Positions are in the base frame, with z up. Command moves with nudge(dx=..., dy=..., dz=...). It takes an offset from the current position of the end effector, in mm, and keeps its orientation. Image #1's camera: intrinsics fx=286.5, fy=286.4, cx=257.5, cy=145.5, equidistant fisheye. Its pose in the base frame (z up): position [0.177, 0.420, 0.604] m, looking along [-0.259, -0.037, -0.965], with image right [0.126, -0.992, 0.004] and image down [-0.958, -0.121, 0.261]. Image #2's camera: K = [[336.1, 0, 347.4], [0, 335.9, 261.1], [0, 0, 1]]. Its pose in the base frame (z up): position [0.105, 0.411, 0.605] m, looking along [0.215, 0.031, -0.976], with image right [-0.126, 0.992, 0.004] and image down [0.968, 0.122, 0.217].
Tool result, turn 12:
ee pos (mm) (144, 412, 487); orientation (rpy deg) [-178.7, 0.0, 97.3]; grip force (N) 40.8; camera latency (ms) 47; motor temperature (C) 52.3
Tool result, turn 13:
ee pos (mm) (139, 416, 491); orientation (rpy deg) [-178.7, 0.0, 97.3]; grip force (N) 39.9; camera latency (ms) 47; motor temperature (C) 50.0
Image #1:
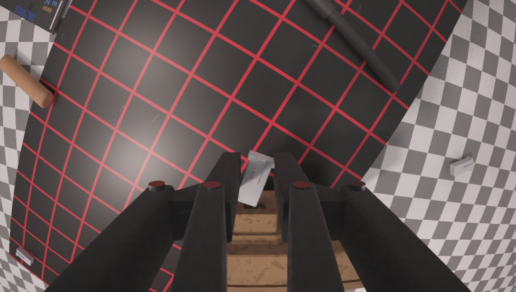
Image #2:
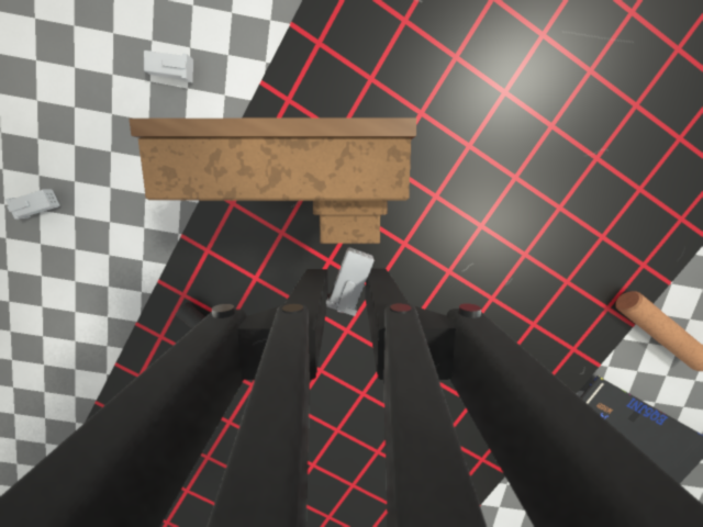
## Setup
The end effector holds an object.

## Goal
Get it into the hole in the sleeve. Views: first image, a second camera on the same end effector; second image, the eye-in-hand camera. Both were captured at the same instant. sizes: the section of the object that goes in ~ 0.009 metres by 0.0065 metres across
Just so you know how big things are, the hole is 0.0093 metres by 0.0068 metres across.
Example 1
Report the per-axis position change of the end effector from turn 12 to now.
(-5, 4, 4)
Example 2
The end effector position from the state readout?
(139, 416, 491)
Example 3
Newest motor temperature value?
50.0 C
